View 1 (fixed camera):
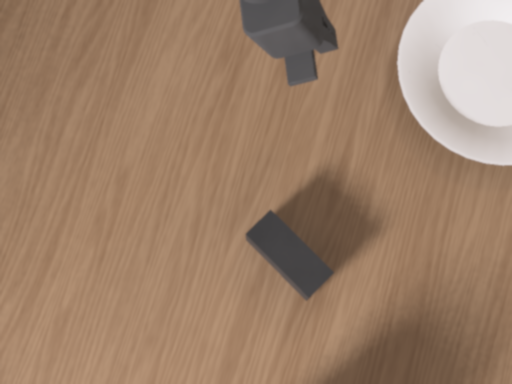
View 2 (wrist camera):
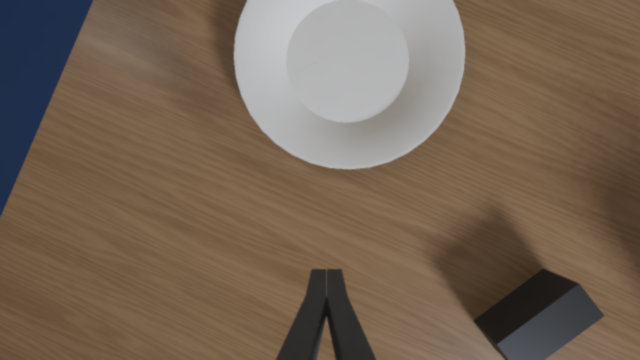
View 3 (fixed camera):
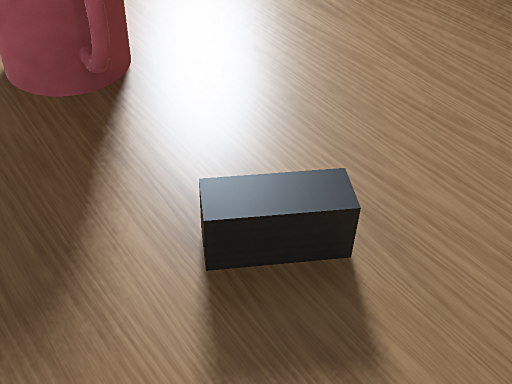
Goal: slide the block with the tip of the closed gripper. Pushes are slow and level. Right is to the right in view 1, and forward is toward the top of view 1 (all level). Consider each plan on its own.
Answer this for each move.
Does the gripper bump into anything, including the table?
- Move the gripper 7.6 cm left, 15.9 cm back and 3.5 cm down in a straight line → No.
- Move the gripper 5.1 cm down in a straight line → No.
